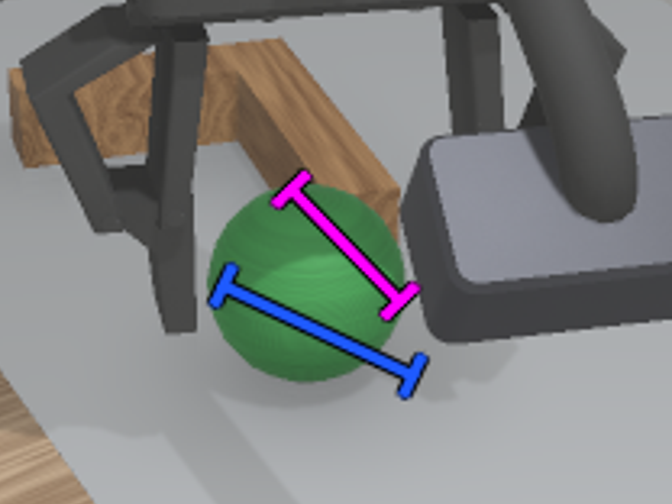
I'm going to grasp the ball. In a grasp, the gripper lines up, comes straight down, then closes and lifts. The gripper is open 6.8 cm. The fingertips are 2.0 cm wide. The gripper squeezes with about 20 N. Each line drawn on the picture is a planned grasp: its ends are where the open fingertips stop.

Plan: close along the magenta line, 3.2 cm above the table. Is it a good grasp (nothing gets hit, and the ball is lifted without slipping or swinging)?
Yes
